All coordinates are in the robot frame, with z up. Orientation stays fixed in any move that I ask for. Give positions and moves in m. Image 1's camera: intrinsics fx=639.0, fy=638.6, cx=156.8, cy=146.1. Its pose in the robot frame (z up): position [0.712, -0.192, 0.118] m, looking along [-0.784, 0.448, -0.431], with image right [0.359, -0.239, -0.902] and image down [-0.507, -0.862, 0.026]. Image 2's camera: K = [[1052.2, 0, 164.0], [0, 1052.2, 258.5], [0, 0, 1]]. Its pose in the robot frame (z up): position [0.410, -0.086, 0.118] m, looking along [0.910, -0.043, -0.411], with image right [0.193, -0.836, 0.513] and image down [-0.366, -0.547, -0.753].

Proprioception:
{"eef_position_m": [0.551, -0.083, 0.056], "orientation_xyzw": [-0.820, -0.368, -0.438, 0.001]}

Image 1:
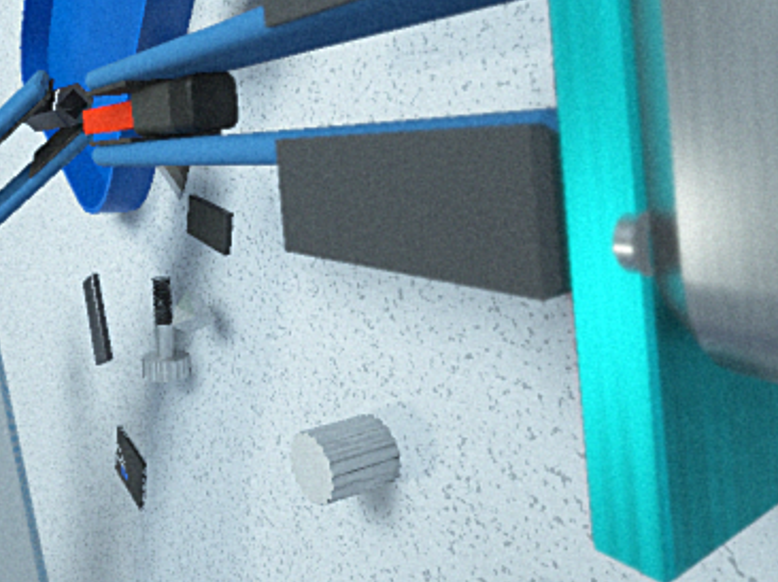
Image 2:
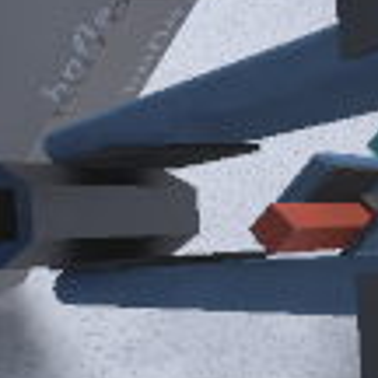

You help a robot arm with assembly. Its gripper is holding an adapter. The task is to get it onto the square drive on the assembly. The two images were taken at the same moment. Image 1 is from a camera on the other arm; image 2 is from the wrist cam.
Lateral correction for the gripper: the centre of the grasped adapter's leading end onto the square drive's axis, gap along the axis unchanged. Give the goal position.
[0.548, -0.089, 0.058]
